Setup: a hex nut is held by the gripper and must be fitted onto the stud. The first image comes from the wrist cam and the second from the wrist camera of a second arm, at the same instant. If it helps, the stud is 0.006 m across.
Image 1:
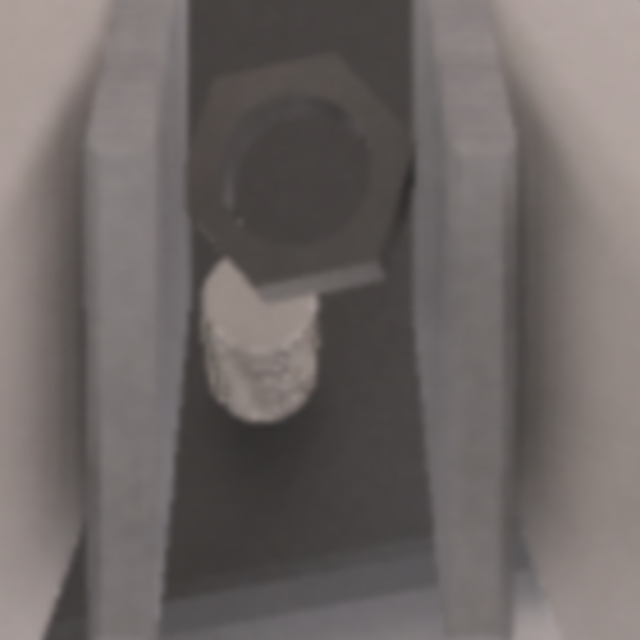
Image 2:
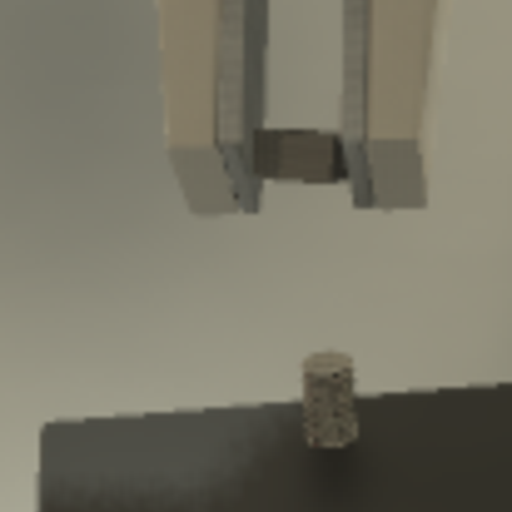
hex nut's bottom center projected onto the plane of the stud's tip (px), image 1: (306, 366)
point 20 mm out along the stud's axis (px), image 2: (319, 193)
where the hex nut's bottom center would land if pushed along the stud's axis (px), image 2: (309, 347)
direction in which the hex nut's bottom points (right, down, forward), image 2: [-0.05, 0.98, 0.21]
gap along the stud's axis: 20 mm
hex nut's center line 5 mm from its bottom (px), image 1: (295, 169)
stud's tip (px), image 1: (259, 297)
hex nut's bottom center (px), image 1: (306, 189)
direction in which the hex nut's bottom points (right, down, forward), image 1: [0.11, 0.36, 0.93]
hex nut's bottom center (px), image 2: (300, 178)
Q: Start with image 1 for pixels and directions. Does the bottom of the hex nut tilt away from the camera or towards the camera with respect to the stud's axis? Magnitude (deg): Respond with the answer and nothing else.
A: away, 15°
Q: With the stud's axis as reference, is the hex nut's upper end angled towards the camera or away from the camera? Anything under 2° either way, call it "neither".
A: towards
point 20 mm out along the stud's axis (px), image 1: (255, 121)
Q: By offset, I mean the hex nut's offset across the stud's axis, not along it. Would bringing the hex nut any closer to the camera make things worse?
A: Yes
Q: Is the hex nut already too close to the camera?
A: Yes
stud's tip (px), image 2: (327, 361)
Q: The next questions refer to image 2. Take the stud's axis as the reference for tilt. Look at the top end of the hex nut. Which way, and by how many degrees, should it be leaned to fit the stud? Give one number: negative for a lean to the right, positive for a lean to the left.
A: +8°
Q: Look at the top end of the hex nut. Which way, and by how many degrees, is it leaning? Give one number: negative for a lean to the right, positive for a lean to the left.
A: -8°
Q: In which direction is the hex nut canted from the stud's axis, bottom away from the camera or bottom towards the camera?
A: towards
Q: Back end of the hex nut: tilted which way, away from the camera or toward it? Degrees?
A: Away from the camera, 14°
